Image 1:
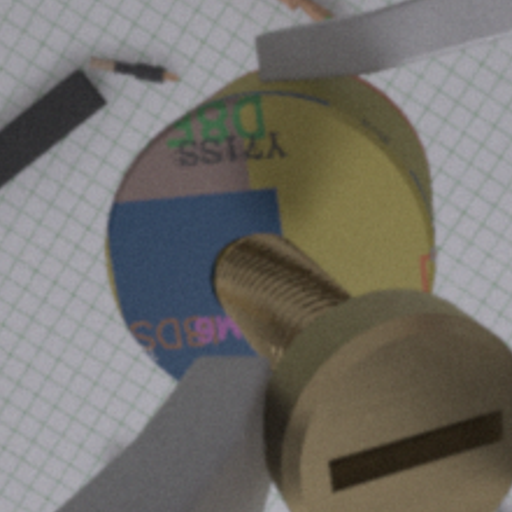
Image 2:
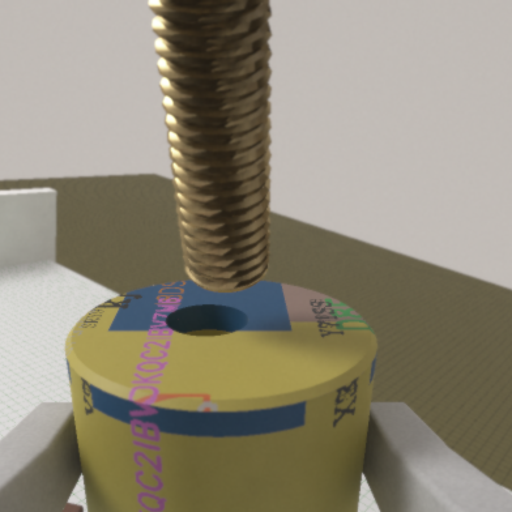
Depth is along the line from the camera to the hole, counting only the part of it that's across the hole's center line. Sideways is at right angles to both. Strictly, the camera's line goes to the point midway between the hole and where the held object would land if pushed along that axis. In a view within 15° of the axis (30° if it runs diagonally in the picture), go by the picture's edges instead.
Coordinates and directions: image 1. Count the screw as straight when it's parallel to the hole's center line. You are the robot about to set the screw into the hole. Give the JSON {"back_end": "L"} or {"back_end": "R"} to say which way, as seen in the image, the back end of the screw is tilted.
{"back_end": "R"}
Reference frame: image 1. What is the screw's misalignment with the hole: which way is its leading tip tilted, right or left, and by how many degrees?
Left, 21.0 degrees
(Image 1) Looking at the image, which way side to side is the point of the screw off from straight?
Left
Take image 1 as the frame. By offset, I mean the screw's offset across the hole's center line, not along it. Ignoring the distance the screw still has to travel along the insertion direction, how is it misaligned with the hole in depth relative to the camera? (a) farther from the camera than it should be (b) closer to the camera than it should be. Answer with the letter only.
b
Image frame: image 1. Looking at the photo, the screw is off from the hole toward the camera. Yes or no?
Yes
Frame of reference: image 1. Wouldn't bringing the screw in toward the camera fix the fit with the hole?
No
